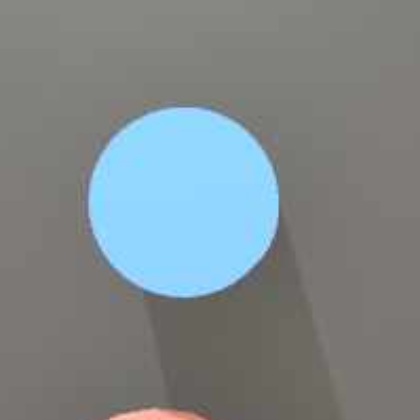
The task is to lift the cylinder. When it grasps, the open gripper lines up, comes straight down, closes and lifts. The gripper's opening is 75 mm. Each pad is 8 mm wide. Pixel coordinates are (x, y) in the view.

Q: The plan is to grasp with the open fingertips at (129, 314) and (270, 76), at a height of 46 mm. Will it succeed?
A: Yes
